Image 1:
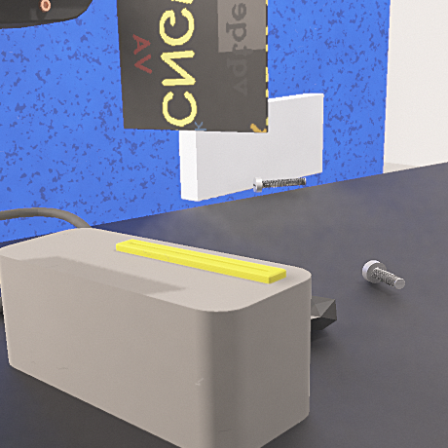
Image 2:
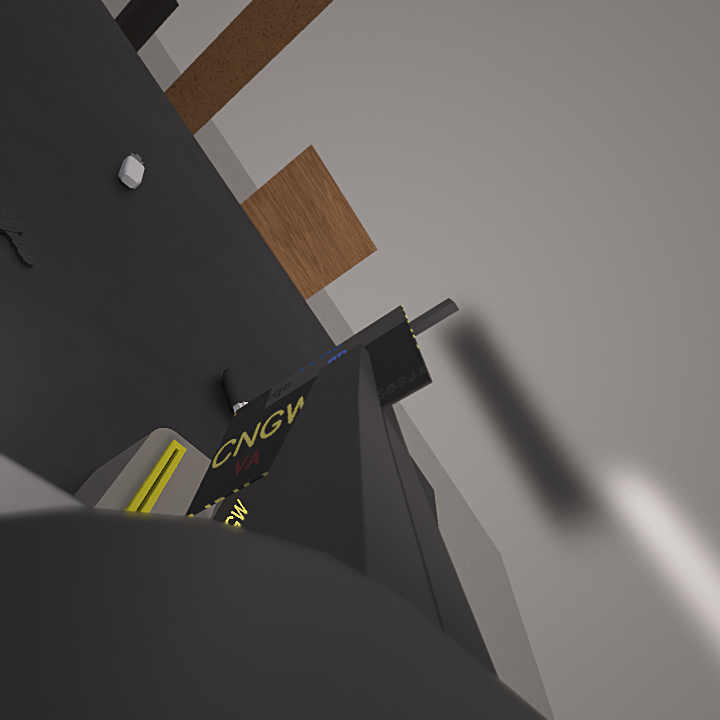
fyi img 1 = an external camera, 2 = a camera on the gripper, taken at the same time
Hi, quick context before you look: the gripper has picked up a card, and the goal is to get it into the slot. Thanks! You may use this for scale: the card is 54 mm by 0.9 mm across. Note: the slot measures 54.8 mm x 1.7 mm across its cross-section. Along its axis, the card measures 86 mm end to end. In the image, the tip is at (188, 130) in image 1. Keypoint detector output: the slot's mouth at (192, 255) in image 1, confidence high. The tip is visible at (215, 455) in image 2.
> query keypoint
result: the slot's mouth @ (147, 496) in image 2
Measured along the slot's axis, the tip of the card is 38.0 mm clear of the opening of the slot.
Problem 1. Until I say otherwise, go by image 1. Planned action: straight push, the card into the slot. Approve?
Yes. It's lined up and straight, so guide it straight in.
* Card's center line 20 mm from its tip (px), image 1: (186, 59)
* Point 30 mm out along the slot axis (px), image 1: (189, 157)
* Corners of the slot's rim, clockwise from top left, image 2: (176, 448), (178, 450), (107, 564), (103, 561)
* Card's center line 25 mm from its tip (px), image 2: (265, 424)
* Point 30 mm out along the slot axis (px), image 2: (200, 464)
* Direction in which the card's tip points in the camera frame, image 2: [-0.82, 0.51, 0.25]
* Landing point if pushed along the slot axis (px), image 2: (147, 496)
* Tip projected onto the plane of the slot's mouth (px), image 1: (192, 255)
